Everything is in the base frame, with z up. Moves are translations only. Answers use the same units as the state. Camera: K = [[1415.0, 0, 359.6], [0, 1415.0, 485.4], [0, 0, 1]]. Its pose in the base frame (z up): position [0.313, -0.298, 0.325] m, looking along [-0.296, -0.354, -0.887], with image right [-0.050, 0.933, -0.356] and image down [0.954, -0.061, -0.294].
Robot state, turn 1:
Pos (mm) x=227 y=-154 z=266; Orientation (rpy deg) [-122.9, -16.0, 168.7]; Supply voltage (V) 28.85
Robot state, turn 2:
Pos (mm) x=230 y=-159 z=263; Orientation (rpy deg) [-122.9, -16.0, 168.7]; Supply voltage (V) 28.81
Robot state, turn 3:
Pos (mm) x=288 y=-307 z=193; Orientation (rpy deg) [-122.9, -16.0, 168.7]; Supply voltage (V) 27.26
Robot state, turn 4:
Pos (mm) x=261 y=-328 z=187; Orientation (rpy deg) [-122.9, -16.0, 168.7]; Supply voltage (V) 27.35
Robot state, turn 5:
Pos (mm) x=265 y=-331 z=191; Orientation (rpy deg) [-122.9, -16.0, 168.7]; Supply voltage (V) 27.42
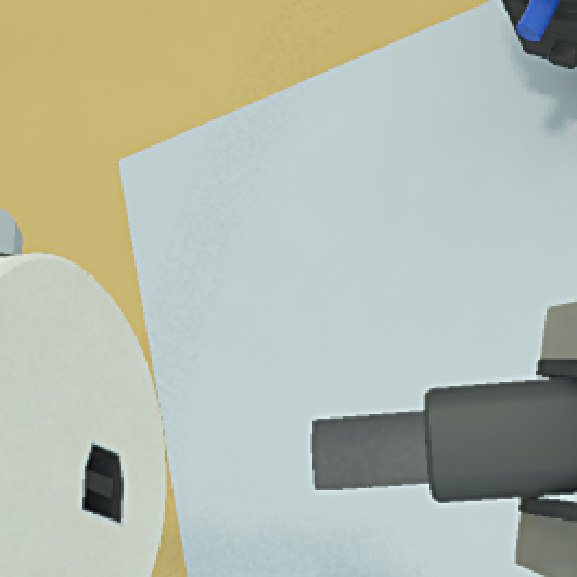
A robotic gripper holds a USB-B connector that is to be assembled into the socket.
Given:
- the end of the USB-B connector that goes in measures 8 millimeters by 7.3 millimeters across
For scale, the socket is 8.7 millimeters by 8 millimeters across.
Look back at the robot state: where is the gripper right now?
x=265 y=-331 z=191
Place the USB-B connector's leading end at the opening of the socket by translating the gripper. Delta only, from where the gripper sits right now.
x=0 y=-29 z=-5
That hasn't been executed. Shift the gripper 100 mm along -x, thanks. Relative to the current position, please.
x=-100 y=0 z=0
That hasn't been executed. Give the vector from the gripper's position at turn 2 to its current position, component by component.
x=35 y=-172 z=-72
